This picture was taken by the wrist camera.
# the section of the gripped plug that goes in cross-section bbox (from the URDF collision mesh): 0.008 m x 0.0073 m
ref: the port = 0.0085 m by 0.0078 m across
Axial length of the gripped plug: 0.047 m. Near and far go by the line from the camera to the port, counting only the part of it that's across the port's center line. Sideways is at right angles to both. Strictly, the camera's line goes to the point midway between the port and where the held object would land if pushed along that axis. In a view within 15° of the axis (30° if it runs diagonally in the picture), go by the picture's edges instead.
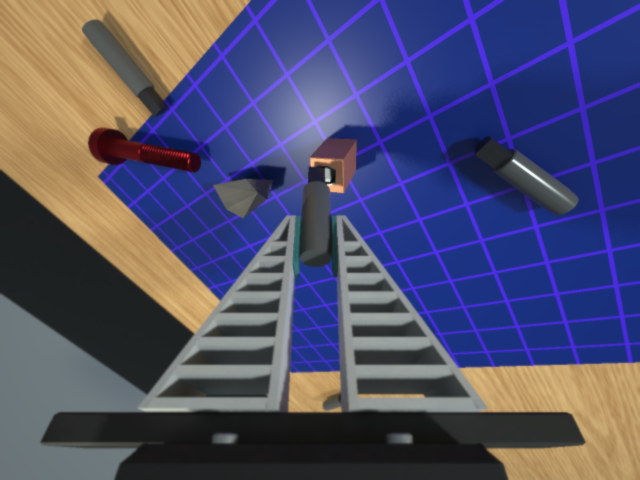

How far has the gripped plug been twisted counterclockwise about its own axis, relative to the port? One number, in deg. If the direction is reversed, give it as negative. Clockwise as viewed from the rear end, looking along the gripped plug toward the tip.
-6
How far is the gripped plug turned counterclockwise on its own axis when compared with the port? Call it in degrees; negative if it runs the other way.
-6
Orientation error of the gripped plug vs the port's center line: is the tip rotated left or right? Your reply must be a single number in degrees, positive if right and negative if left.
-22
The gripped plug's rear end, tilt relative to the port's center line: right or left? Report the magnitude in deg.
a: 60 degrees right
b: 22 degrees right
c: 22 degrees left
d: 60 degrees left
b
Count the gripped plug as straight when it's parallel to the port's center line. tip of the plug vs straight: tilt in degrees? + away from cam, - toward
-2°
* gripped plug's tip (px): (316, 173)
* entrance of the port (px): (326, 175)
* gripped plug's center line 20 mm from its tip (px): (316, 204)
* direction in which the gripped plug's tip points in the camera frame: [0.00, -0.78, 0.63]
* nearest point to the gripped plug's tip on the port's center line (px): (325, 177)
